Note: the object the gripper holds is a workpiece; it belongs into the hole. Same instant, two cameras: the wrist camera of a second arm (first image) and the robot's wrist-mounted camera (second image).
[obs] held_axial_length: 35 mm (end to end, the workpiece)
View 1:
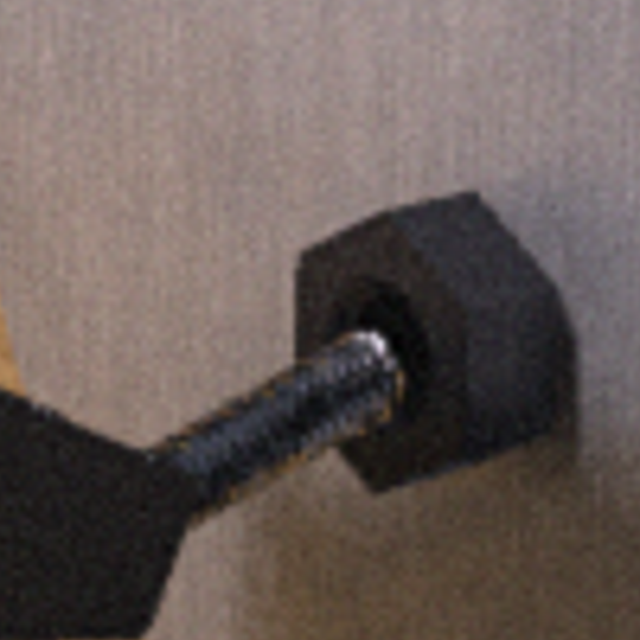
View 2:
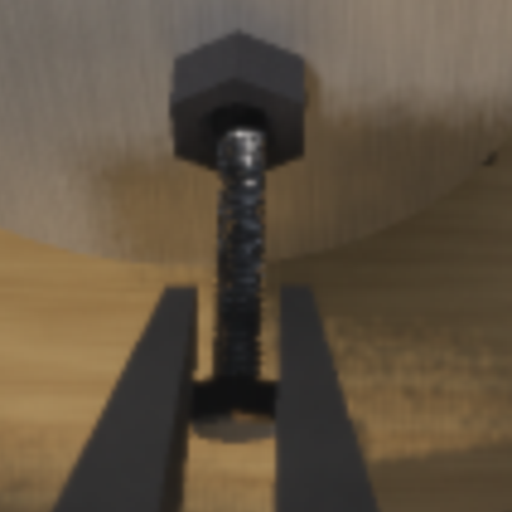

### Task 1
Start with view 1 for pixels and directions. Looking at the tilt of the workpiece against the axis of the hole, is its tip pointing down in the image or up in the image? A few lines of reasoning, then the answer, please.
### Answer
Tip at [375, 370]
10 mm back along its center line: [259, 437]
If it were straight, that would be at [256, 401]
The difference has a component of 35.4 px down in the image
At about 16.0 px/mm, that's 35.4 / 16.0 = 2.2 mm
Its tail end leans asin(2.2 / 10) = 13° that way, so its tip points up in the image
Answer: up

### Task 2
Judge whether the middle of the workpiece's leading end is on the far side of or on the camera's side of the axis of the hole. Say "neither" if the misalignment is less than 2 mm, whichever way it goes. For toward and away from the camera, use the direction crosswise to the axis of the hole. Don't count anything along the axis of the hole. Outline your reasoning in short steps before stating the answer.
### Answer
View 1: tip at [375, 370], hole at [378, 354]
View 2: tip at [243, 140], hole at [238, 131]
Let g be the gap along the axis, d the offset away from view 1's camera, and s the offset downward in view 1
s ≈ 1.0 mm
In view 1 it looks 0.4 mm out along the axis: 0.77 g + 0.64 d = 0.4
In view 2 it looks 0.7 mm across the axis (right is positive): -0.88 d + 0.48 s = 0.7
Solving: g = 0.7 mm, d = -0.2 mm
Answer: neither

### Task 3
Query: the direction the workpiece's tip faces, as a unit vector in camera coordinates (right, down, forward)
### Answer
[0.66, -0.32, 0.69]

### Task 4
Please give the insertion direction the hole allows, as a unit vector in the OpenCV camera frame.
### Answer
[0.66, -0.08, 0.74]

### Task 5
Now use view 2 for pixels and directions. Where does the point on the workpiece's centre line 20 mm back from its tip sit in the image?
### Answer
[238, 296]

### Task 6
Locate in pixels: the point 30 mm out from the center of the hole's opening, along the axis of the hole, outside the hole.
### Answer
[226, 345]

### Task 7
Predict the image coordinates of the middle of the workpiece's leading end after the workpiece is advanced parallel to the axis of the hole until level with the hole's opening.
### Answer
[243, 135]

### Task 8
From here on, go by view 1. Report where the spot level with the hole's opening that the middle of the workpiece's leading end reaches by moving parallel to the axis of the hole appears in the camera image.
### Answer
[384, 367]

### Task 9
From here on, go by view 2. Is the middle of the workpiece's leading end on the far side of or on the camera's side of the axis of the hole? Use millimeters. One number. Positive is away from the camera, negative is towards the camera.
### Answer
0.7

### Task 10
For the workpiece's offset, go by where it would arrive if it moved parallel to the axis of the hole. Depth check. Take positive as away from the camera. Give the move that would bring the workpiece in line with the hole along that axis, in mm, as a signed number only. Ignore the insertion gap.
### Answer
-0.7
